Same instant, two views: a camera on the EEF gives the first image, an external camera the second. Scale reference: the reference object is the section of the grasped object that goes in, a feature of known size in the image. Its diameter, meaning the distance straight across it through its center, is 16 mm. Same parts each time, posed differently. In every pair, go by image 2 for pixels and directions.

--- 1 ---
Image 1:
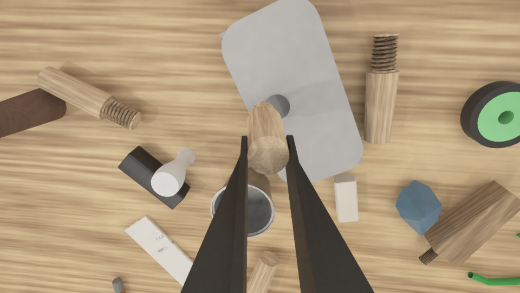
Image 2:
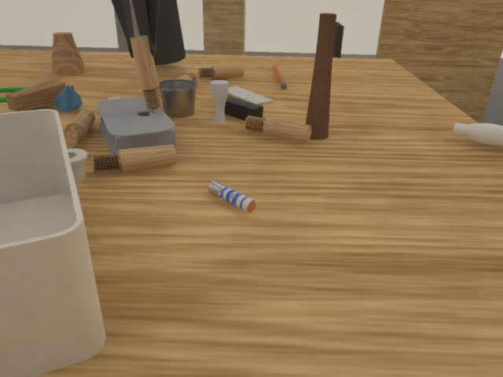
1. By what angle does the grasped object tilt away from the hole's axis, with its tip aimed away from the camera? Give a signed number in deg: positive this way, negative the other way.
0

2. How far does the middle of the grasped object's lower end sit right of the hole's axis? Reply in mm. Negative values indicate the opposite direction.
9.0

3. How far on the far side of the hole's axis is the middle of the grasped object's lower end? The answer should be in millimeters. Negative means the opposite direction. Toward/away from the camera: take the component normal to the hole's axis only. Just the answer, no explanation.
0.5
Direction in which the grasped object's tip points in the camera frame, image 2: [0.09, 0.86, 0.50]

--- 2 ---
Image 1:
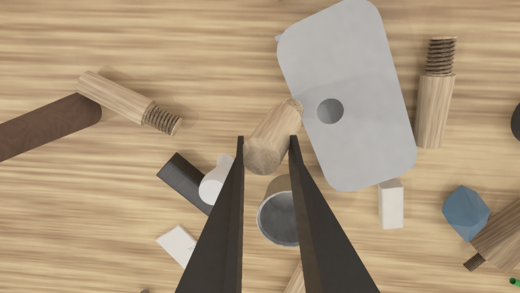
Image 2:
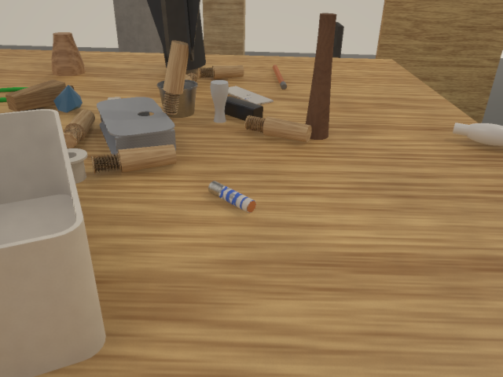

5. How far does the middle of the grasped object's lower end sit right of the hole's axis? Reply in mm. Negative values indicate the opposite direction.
24.4

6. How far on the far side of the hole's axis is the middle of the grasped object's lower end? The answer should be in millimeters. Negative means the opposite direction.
-6.3
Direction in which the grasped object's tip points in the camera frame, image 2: [-0.24, 0.87, 0.43]

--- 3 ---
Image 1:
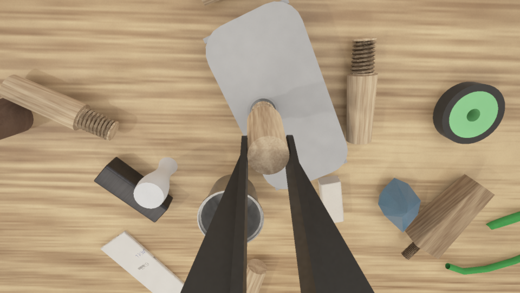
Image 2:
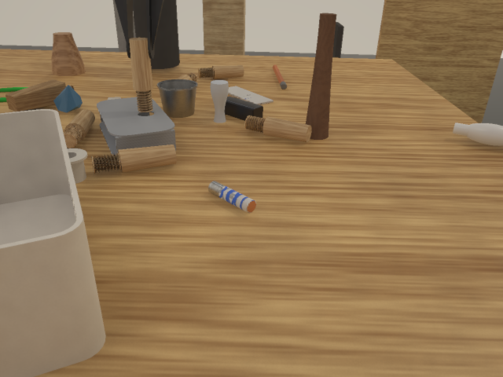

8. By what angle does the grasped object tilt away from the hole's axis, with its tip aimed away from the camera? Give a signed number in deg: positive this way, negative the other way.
0

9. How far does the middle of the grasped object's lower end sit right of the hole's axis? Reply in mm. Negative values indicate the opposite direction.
0.0

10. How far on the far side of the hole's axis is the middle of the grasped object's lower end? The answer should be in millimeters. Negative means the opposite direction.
0.0
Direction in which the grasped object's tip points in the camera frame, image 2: [-0.02, 0.88, 0.47]

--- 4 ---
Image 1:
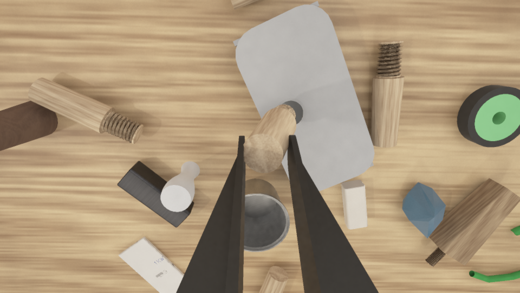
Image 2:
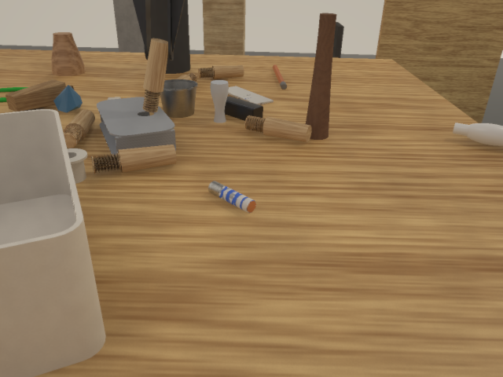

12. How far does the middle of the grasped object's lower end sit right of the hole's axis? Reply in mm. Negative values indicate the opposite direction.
4.7
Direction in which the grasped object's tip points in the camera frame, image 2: [-0.25, 0.86, 0.45]

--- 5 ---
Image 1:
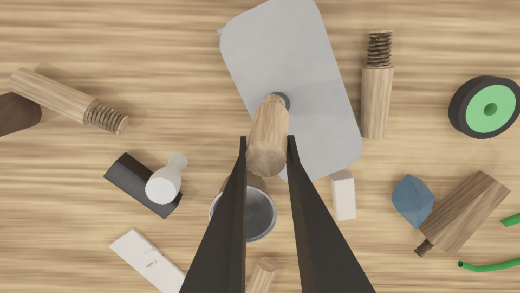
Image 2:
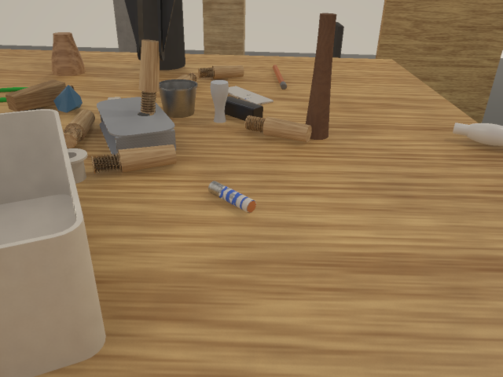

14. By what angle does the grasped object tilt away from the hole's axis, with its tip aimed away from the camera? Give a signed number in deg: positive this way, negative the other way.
-4

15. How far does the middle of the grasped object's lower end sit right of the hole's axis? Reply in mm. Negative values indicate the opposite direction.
2.4
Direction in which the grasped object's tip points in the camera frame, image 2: [-0.13, 0.91, 0.39]
